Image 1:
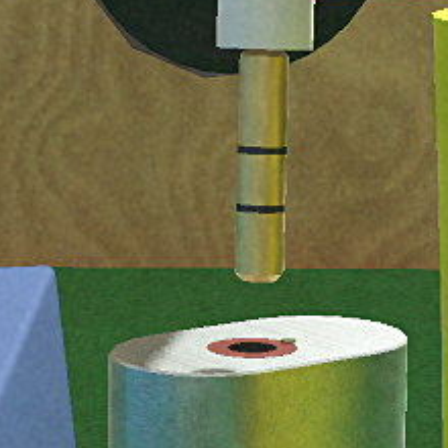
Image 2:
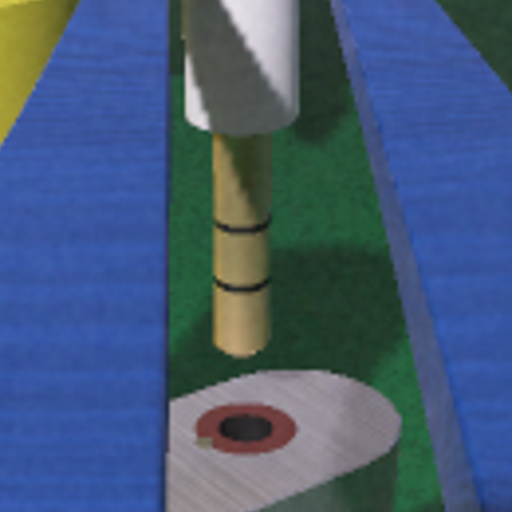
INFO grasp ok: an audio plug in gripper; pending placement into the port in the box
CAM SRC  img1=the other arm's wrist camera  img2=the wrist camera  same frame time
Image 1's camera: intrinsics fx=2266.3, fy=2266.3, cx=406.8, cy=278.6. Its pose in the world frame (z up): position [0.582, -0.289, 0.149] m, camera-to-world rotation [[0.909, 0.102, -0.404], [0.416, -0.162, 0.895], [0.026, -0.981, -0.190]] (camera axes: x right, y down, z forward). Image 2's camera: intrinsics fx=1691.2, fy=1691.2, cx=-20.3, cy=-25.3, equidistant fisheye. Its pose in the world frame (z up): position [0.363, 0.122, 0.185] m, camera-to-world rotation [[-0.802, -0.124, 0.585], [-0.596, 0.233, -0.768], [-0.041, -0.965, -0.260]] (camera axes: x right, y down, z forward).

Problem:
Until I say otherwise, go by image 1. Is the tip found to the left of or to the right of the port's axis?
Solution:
right
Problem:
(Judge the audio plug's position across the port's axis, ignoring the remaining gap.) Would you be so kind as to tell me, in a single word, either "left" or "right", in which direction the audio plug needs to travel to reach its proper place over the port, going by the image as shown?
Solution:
left
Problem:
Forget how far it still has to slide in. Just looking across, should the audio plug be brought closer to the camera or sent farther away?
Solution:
farther away
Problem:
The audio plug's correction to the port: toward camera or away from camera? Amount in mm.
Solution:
Away from camera, 2.5 mm.
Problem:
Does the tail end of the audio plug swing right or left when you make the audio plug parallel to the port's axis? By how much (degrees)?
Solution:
1° left
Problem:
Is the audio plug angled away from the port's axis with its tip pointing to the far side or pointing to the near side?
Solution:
near side
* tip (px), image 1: (258, 280)
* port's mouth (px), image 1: (252, 347)
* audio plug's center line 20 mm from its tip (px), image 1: (262, 126)
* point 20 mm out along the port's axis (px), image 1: (254, 198)
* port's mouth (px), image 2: (245, 428)
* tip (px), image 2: (241, 346)
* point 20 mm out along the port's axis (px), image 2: (249, 275)
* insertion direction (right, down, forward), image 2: [0.04, 0.96, 0.26]
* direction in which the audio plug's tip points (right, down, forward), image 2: [0.06, 0.94, 0.33]
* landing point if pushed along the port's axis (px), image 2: (239, 417)
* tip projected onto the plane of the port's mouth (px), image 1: (257, 352)
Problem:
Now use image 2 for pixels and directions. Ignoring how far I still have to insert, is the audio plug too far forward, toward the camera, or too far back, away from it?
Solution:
It's too far back.
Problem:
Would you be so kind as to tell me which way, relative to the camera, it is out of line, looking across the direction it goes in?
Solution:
Away from the camera
